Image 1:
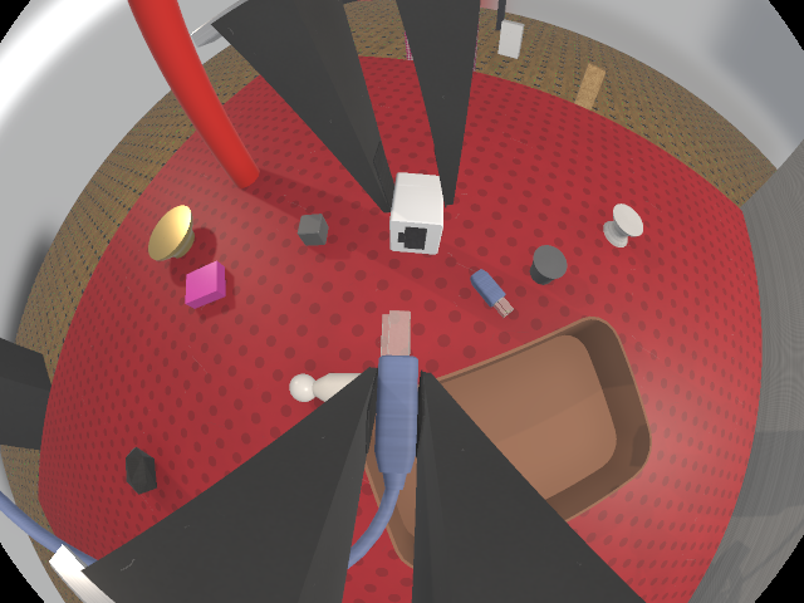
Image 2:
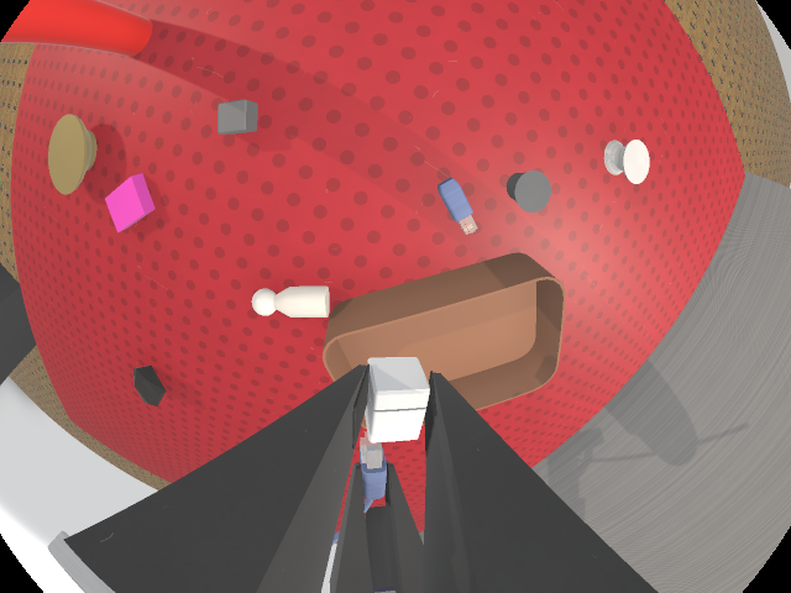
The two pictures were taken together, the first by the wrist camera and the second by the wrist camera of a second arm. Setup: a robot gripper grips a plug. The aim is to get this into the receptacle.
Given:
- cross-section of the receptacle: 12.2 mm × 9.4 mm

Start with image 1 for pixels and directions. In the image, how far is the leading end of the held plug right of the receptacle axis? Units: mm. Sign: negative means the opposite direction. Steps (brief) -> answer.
Tip at (399, 317), receptacle at (415, 238)
Gap along the axis ≈ 24.5 mm
Pushed straight in, it lands at (405, 254)
Its miss has a component of 8.0 px left
Scale that way ≈ 2.84 px/mm
Offset = 8.0 / 2.84 = 2.8 mm
Final answer: -2.8
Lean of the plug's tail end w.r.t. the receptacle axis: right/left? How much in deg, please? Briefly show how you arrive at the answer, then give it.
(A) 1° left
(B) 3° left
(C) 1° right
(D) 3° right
Tip at (399, 317)
30 mm back along its center line: (396, 409)
If it were straight, that would be at (390, 409)
The difference has a component of 5.9 px right
At about 3.34 px/mm, that's 5.9 / 3.34 = 1.8 mm
Its tail end leans asin(1.8 / 30) = 3° that way, so its tip points left
Final answer: D
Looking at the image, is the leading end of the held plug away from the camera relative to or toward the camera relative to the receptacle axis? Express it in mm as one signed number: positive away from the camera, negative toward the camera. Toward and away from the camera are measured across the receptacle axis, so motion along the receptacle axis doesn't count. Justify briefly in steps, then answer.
Image 1: tip at (399, 317), receptacle at (415, 238)
Image 2: tip at (373, 440), receptacle at (389, 422)
Let g be the gap along the axis, d the offset away from image 1's camera, and s the offset to the right in image 1
s ≈ -2.8 mm
In image 1 it looks 25.8 mm out along the axis: 0.8 g + 0.6 d + 0.01 s = 25.8
In image 2 it looks 9.3 mm out along the axis: 0.66 g - 0.72 d - 0.22 s = 9.3
Solving: g = 24.5 mm, d = 10.4 mm
Final answer: 10.4
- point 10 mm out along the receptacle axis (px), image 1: (413, 263)
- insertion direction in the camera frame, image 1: [0.09, -0.90, 0.44]
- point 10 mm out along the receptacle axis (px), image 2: (387, 439)
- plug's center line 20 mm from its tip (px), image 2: (372, 464)
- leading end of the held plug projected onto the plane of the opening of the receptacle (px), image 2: (377, 403)
